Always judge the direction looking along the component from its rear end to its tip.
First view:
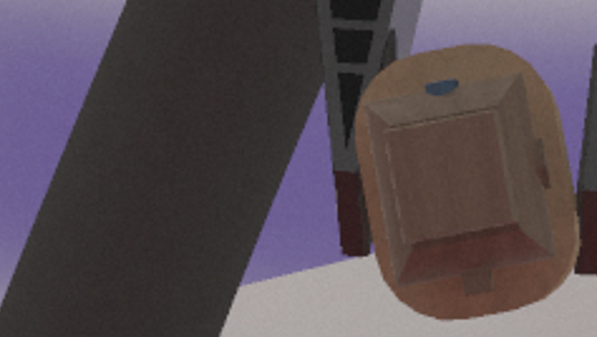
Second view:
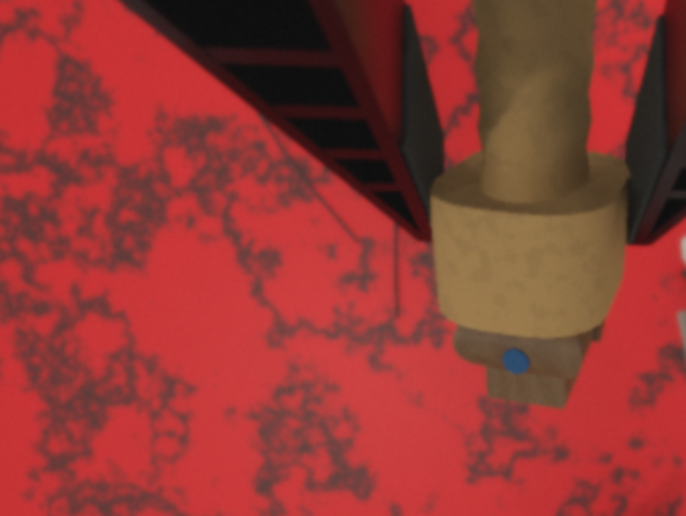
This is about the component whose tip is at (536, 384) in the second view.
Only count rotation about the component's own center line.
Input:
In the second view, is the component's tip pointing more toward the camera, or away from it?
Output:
away
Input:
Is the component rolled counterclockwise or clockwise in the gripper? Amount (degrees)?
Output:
clockwise, 15°
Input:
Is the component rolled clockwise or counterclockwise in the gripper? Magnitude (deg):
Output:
clockwise, 15°
